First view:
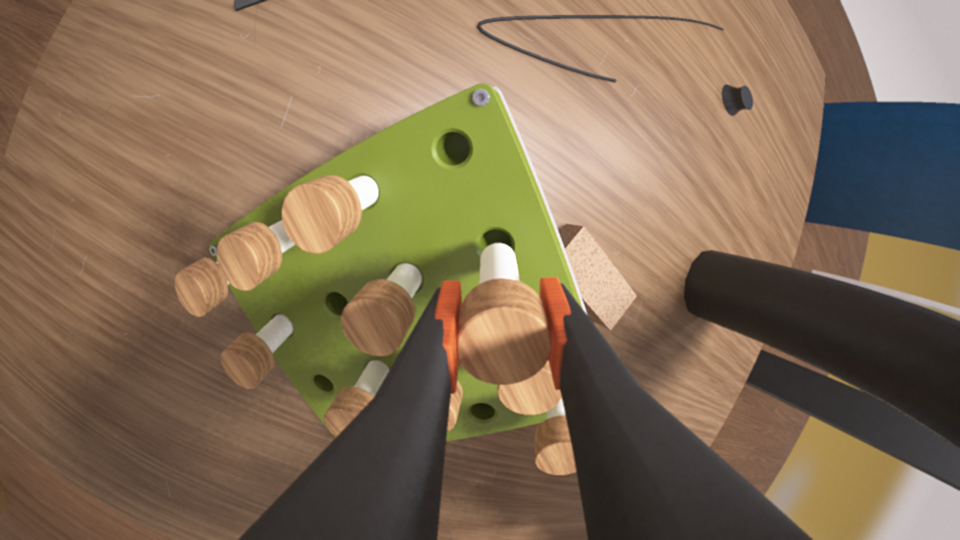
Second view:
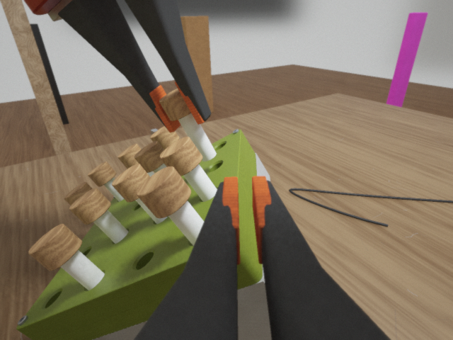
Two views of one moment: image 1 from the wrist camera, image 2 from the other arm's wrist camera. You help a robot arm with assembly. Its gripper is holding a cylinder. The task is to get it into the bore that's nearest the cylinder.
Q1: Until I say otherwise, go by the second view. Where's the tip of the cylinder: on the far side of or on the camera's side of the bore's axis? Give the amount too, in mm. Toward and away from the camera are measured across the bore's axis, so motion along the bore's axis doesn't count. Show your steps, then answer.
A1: The second view: tip at (209, 156), bore at (215, 166)
The first view: tip at (497, 259), bore at (495, 245)
Let g be the gap along the axis, d the offset away from the second view's camera, and s the offset to the right in the second view
s ≈ 0.3 mm
In the second view it looks 9.3 mm out along the axis: 0.94 g + 0.35 d = 9.3
In the first view it looks 2.3 mm across the axis (right is positive): -0.84 d + 0.55 s = 2.3
Solving: g = 10.8 mm, d = -2.5 mm
=> Camera's side, 2.5 mm
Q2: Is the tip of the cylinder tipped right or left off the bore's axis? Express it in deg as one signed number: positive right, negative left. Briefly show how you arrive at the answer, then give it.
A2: Tip at (209, 156)
50 mm back along its center line: (178, 103)
If it were straight, that would be at (173, 105)
The difference has a component of 5.0 px right
At about 1.32 px/mm, that's 5.0 / 1.32 = 3.8 mm
Its back end leans asin(3.8 / 50) = 4° that way, so its tip points left
=> -4
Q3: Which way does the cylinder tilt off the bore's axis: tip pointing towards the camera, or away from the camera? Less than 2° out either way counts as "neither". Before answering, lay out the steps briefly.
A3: If it were straight, the cylinder would be seen about 72° from end-on
It's seen about 67° from end-on
Its back end leans 72 - 67 = 5° towards the camera, so its tip points away from the camera
=> Away
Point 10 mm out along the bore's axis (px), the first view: (492, 254)
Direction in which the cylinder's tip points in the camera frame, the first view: [0.02, -0.40, 0.91]
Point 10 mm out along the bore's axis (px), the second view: (208, 157)
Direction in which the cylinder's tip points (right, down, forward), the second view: [0.43, 0.78, 0.46]
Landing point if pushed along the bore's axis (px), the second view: (216, 166)
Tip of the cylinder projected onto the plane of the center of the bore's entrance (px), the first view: (499, 249)
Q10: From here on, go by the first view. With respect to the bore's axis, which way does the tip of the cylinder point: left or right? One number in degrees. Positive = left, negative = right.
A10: 6
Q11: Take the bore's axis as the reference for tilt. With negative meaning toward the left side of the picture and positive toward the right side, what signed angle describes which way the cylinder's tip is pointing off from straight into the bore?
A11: -6°
